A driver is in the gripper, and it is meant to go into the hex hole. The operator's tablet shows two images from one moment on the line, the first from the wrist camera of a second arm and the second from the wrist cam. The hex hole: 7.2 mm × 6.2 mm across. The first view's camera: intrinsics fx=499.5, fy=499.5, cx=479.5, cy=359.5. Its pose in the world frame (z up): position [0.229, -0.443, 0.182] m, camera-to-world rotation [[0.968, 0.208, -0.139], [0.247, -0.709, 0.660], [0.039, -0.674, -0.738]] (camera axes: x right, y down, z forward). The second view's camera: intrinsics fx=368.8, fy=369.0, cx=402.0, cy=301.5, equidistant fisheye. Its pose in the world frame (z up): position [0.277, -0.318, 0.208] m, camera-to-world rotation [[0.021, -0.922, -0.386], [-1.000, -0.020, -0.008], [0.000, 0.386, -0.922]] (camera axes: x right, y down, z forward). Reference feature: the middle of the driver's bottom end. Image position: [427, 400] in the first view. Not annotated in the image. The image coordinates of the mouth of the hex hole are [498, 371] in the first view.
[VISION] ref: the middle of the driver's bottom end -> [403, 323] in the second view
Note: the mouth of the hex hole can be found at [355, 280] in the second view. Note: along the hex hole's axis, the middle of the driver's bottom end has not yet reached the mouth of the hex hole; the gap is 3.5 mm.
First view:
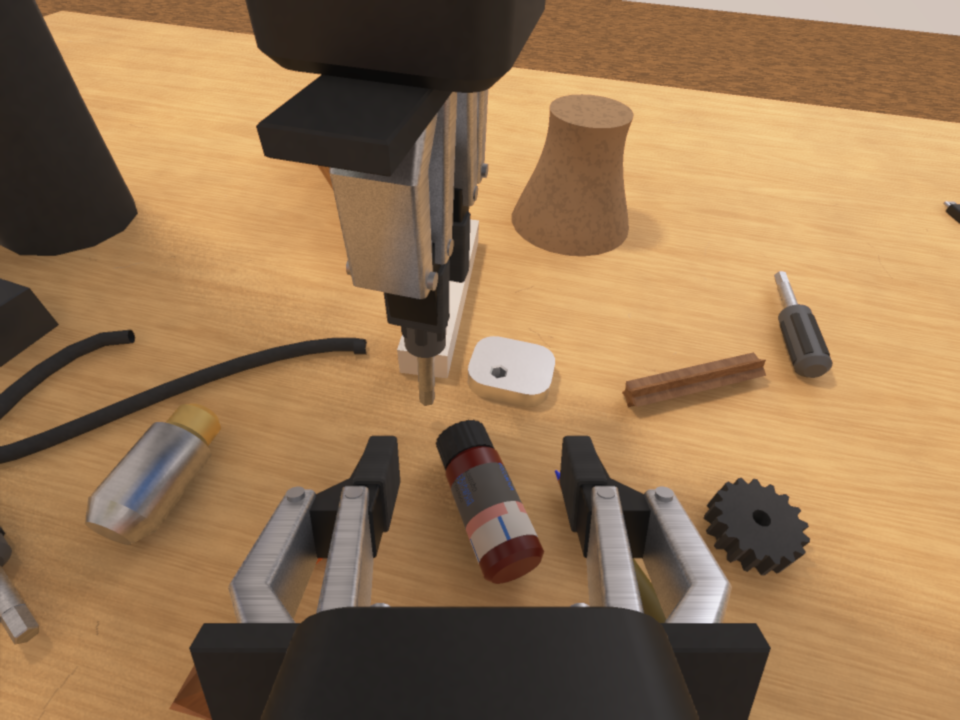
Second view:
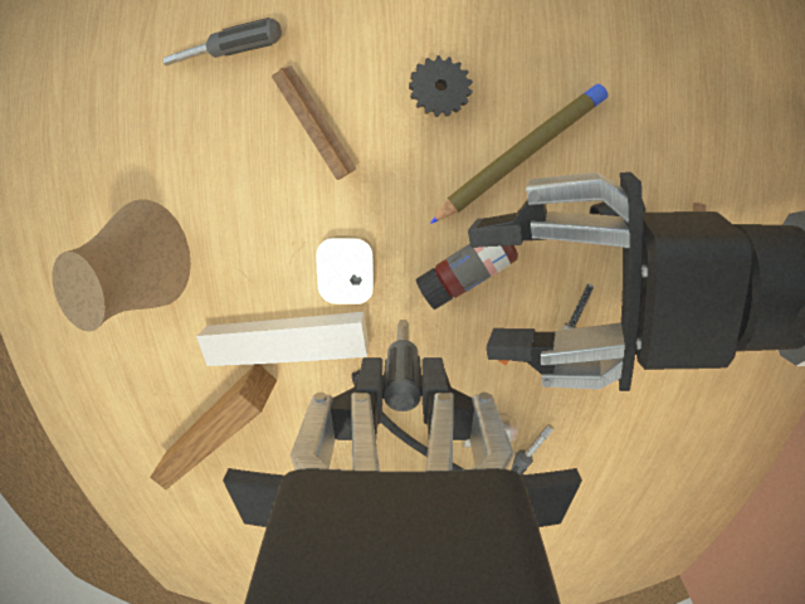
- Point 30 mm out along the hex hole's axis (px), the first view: [503, 323]
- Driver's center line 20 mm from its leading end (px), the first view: [426, 369]
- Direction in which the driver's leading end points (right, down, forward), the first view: [-0.06, 0.68, 0.74]
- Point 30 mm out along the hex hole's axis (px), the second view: [348, 300]
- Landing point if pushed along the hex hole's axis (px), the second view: [403, 321]
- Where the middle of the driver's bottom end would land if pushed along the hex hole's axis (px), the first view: [427, 405]

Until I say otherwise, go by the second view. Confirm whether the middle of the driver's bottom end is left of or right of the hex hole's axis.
Right

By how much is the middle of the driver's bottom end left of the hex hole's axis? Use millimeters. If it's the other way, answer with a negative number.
-31

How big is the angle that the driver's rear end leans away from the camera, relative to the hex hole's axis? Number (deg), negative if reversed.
-1

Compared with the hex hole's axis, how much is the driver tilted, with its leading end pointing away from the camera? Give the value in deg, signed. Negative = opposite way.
1

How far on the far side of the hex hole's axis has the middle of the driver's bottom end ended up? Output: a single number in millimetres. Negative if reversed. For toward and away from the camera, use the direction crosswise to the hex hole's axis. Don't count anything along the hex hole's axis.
21
